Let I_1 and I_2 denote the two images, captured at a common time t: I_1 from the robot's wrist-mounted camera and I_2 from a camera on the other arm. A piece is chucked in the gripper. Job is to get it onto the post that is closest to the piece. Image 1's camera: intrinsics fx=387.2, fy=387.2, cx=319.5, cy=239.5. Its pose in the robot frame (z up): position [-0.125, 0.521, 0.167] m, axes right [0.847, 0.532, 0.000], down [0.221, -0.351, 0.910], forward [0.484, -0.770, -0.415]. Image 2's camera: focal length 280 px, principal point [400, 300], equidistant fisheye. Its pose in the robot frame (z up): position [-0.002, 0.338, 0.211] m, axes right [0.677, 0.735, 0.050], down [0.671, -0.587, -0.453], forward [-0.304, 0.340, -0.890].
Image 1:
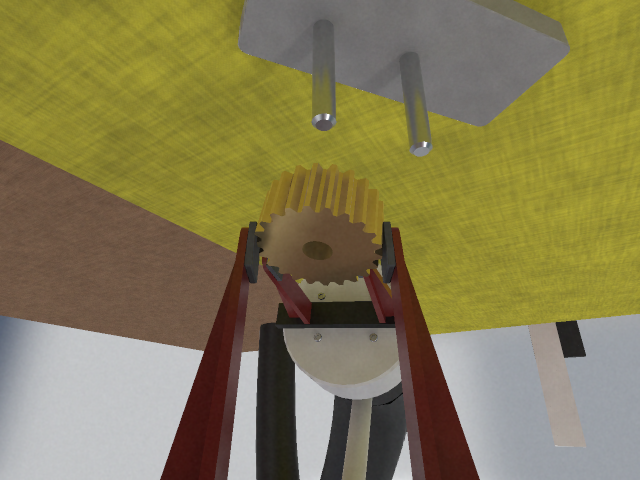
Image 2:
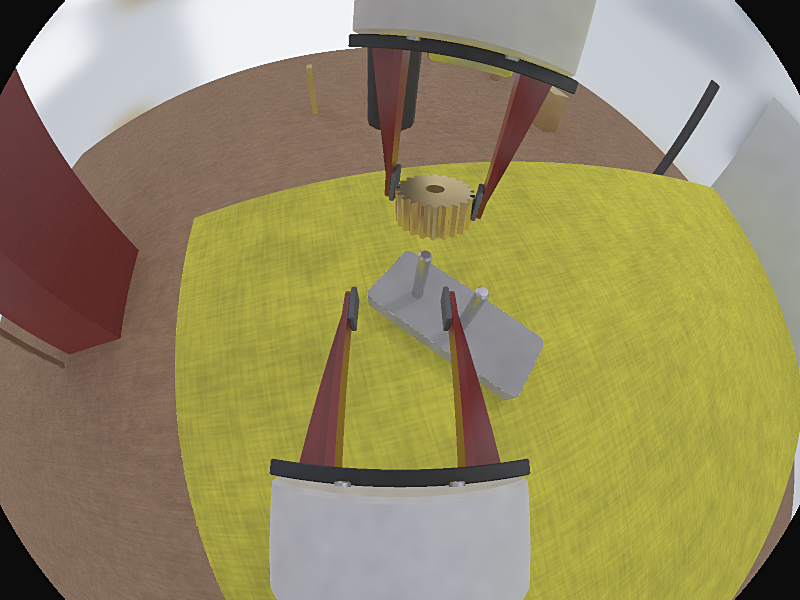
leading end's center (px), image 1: [324, 208]
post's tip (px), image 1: [324, 125]
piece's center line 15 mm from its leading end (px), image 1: [318, 243]
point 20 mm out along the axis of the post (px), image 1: [324, 170]
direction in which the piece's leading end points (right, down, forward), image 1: [0.13, -0.78, 0.62]
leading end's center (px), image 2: [433, 219]
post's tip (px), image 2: [425, 254]
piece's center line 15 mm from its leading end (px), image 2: [434, 193]
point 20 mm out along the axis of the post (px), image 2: [430, 234]
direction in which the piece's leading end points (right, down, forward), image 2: [0.02, 0.67, 0.74]
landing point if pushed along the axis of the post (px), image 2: [425, 256]
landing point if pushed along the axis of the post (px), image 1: [324, 128]
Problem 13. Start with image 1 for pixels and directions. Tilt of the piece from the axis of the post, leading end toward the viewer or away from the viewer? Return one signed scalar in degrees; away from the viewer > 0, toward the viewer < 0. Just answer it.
14
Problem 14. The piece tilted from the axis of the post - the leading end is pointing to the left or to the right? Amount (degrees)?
right, 7°
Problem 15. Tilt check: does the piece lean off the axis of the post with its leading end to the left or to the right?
right
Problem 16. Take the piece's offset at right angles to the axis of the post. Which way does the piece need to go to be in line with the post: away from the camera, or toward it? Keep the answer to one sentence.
It needs to go toward the camera.
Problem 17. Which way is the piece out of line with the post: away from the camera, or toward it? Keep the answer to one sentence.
It is out of line away from the camera.
